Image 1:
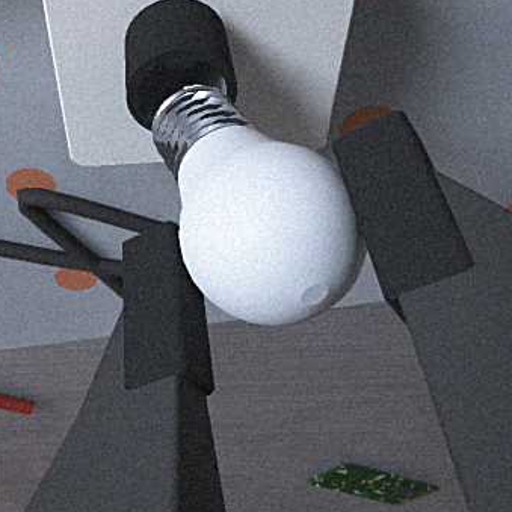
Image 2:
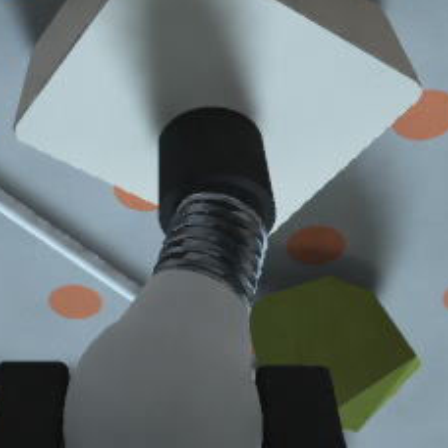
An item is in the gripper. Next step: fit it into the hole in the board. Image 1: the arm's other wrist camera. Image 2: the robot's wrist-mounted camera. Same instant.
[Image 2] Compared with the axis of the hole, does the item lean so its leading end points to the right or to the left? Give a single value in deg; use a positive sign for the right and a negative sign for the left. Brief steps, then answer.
Leading end at (221, 225)
30 mm back along its center line: (158, 429)
If it were straight, that would be at (243, 444)
The difference has a component of 84.0 px to the left
At about 9.06 px/mm, that's 84.0 / 9.06 = 9.3 mm
Its rear end leans asin(9.3 / 30) = 18° that way, so its leading end points to the right
Answer: 18
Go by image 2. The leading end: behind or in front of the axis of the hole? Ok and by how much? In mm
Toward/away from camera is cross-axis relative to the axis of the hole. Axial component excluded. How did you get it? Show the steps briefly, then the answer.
Image 2: leading end at (221, 225), hole at (217, 216)
Image 1: leading end at (191, 122), hole at (181, 95)
Let g be the gap along the axis, d the offset away from image 2's camera, and s the offset to the right in image 2
s ≈ 0.5 mm
In image 2 it looks 1.2 mm out along the axis: 0.75 g + 0.66 d = 1.2
In image 1 it looks 4.4 mm out along the axis: 0.63 g - 0.64 d + 0.44 s = 4.4
Solving: g = 3.9 mm, d = -2.7 mm
Answer: in front, 2.7 mm
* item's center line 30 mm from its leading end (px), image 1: (275, 239)
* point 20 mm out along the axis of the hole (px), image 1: (192, 186)
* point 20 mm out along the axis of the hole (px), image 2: (229, 339)
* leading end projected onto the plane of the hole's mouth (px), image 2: (219, 204)
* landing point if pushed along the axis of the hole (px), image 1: (189, 106)
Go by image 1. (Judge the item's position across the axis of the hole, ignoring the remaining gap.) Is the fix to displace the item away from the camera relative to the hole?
No
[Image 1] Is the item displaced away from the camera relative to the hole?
Yes
